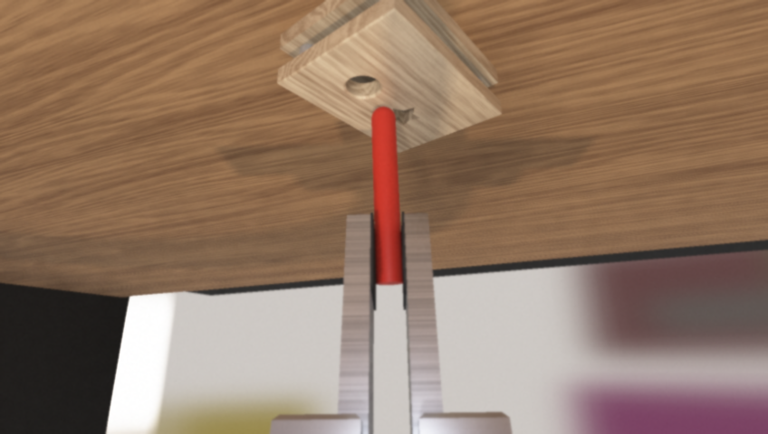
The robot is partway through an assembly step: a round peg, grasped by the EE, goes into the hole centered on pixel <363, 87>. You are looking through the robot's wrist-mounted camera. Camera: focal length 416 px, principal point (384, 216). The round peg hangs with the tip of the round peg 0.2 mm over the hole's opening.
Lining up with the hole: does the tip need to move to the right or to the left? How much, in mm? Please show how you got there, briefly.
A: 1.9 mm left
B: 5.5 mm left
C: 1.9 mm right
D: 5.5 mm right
Tip at (383, 108), hole at (363, 87)
Gap along the axis ≈ 0.2 mm
Pushed straight in, it lands at (383, 107)
Its miss has a component of 19.8 px to the right
Scale that way ≈ 3.62 px/mm
Offset = 19.8 / 3.62 = 5.5 mm
=> B
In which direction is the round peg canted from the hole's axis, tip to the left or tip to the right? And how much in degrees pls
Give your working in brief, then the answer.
Tip at (383, 108)
50 mm back along its center line: (389, 282)
If it were straight, that would be at (385, 282)
The difference has a component of 4.0 px to the right
At about 3.98 px/mm, that's 4.0 / 3.98 = 1.0 mm
Its tail end leans asin(1.0 / 50) = 1° that way, so its tip points to the left
=> 1 deg left
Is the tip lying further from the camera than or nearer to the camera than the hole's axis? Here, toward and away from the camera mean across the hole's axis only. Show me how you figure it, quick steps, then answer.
Tip at (383, 108), hole at (363, 87)
Gap along the axis ≈ 0.2 mm
Pushed straight in, it lands at (383, 107)
Its miss has a component of 19.9 px further from the camera
Scale that way ≈ 2.11 px/mm
Offset = 19.9 / 2.11 = 9.4 mm
=> Further
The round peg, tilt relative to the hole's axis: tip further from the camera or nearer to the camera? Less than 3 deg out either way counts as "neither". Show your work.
If it were straight, the round peg would be seen about 57° from end-on
It's seen about 59° from end-on
Its tail end leans 59 - 57 = 2° further from the camera, so its tip points nearer to the camera
=> neither
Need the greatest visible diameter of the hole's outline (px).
35
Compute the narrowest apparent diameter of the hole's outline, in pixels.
21
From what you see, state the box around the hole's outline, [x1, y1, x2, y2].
[345, 76, 380, 98]
